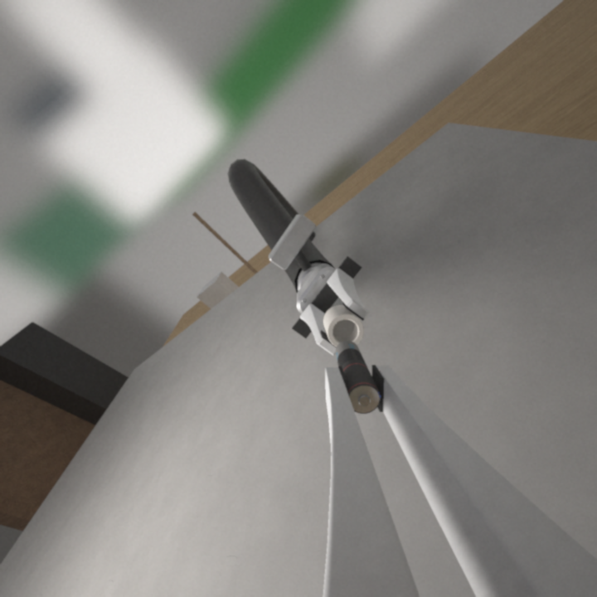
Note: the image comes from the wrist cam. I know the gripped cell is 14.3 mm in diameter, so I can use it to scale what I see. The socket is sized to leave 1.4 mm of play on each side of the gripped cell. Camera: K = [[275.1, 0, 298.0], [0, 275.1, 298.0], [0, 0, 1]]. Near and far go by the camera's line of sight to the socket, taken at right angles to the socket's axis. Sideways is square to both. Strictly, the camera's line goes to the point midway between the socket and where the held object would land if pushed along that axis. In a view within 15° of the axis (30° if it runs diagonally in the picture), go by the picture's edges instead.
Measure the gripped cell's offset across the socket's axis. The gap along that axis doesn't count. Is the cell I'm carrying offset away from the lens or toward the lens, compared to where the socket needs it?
It's offset away from the lens.
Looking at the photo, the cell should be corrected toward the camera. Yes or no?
Yes
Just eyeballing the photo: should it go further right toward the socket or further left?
It should go further right.
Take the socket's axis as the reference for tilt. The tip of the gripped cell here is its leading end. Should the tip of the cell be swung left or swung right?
It should be swung left.
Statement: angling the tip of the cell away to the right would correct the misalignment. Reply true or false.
false
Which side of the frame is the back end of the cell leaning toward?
Left
